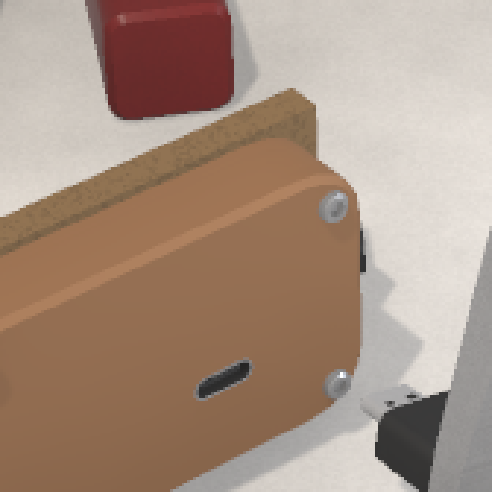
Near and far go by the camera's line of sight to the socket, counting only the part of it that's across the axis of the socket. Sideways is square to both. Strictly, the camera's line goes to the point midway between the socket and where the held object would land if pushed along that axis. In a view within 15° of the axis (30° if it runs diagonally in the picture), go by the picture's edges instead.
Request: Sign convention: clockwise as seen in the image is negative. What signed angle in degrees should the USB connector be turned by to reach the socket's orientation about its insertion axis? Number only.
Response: 11

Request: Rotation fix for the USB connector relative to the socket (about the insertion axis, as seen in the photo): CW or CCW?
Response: CCW

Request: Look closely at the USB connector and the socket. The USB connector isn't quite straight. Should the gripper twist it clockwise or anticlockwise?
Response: anticlockwise

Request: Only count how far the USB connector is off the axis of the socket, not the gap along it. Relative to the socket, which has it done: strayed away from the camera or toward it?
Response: away

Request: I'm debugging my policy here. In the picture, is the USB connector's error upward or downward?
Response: Upward

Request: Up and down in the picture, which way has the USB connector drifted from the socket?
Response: Up

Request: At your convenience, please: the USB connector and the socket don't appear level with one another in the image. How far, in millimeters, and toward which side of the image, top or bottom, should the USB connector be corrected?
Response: Toward the bottom, 11.9 mm
